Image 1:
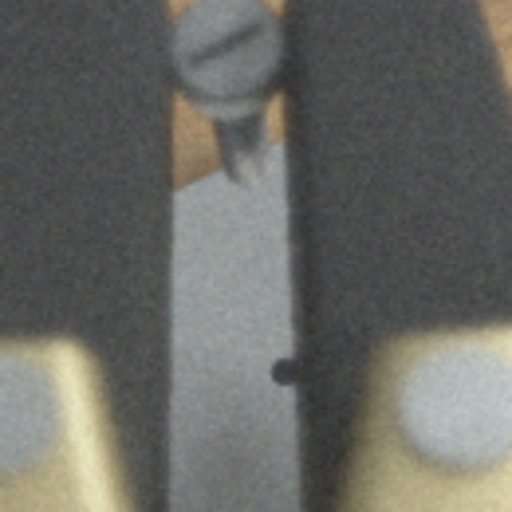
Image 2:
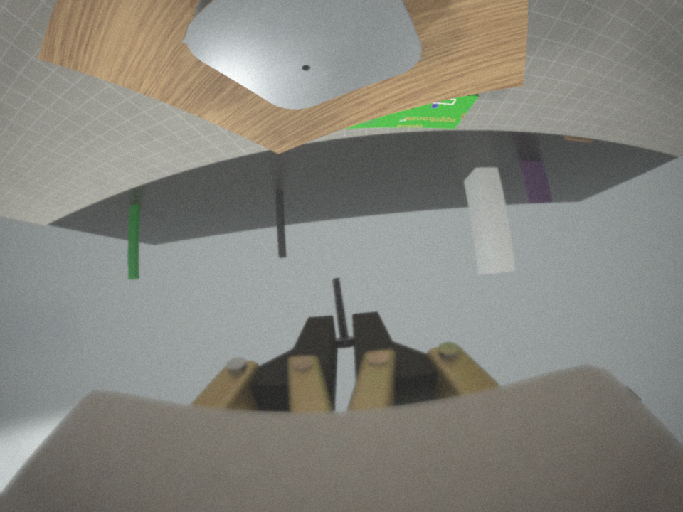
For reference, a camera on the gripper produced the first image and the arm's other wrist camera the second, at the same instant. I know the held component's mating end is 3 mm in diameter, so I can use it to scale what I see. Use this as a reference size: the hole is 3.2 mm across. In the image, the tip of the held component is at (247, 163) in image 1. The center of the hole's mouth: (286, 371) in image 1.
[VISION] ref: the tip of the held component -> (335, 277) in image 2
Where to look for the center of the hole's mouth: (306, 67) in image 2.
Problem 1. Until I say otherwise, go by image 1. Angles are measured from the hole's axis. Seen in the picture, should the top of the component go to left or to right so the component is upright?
right
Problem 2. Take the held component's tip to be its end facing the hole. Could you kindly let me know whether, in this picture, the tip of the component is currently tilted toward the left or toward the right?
The tip is tilted toward the right.
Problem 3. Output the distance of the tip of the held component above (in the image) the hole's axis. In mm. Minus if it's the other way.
2.9
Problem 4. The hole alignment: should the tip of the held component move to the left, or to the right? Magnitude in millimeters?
4.5 mm right
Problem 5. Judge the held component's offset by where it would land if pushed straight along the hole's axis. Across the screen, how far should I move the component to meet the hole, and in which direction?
4.5 mm to the right
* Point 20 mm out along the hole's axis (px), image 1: (292, 345)
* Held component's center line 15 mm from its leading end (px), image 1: (232, 83)
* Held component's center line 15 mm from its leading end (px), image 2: (342, 328)
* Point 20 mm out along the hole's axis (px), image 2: (307, 108)
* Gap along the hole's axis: 76.1 mm
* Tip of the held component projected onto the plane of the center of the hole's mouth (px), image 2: (319, 71)
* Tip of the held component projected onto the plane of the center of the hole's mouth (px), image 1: (242, 345)
